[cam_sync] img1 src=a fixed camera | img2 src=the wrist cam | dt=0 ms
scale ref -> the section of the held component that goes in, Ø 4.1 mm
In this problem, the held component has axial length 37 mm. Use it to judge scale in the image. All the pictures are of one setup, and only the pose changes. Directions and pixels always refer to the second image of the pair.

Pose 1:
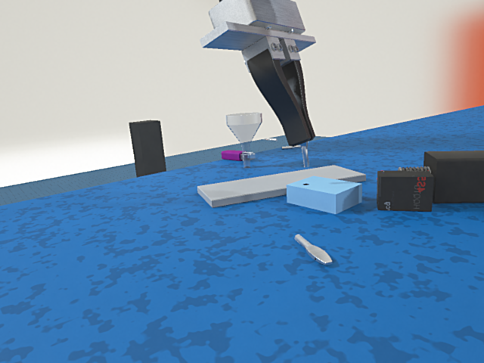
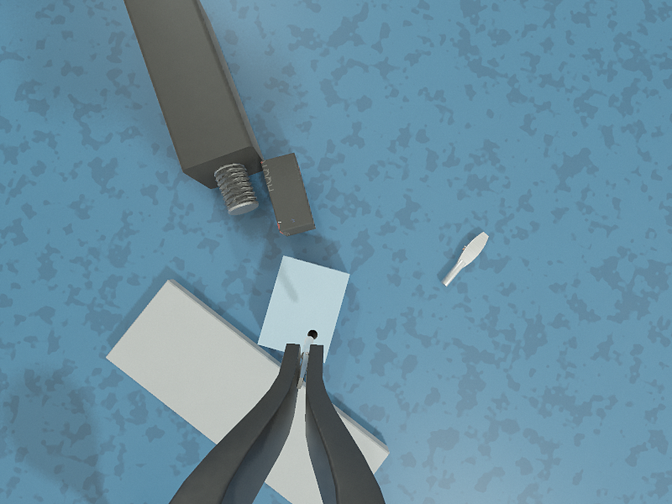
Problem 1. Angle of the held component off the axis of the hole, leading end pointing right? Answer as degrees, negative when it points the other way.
1

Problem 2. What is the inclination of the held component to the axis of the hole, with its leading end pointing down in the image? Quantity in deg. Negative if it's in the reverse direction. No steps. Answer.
-7
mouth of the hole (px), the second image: (312, 334)
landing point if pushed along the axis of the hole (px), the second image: (311, 332)

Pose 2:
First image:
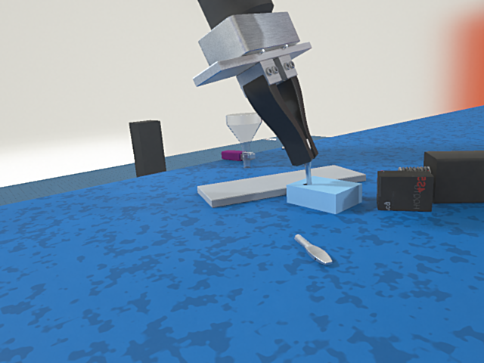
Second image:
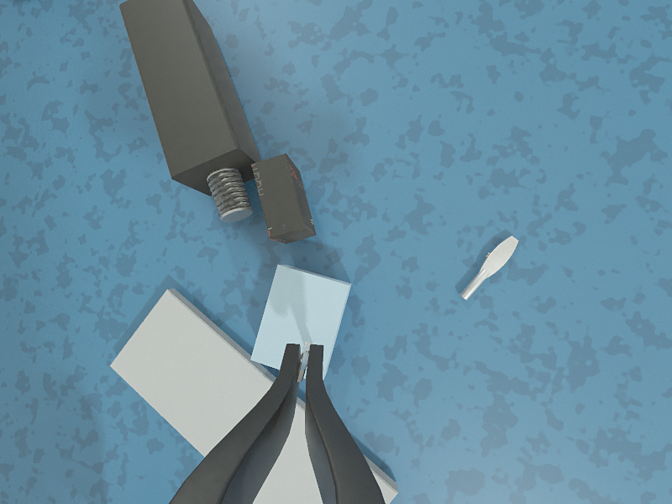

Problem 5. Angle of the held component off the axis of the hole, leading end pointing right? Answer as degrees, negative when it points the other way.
-8

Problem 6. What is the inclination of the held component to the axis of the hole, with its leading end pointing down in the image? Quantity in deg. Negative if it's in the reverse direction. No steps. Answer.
0
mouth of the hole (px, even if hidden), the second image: (308, 351)
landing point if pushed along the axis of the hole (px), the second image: (308, 345)

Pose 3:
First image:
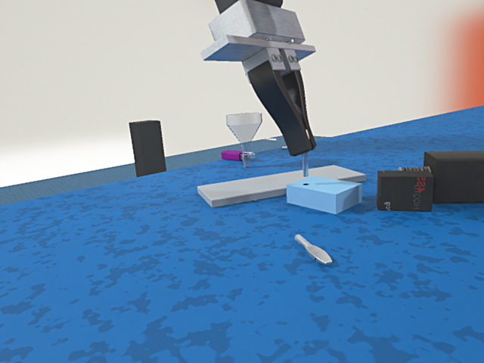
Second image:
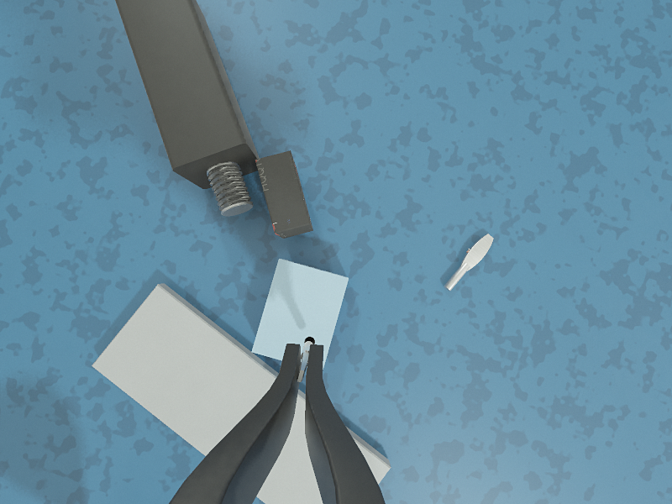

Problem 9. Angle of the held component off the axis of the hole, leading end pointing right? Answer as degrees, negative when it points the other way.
0

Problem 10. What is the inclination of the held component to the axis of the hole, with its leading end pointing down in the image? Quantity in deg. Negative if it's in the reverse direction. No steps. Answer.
0
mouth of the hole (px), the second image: (309, 341)
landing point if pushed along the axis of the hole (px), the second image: (309, 341)

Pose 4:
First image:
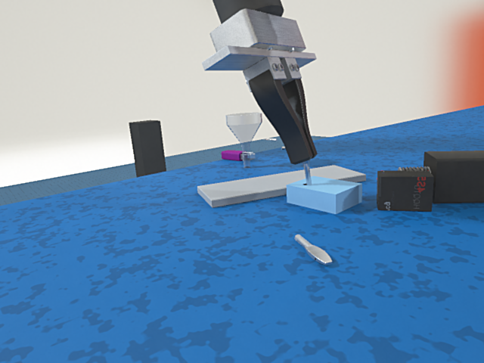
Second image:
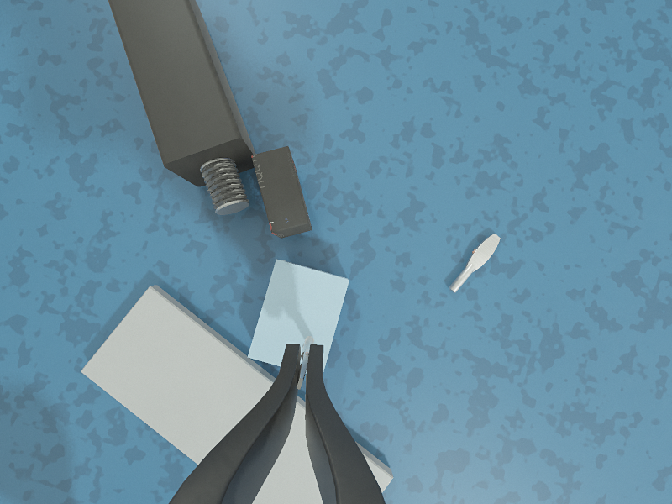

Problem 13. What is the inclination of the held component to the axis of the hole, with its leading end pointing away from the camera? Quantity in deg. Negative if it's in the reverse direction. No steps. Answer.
-8
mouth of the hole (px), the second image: (308, 346)
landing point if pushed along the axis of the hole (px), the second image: (309, 339)
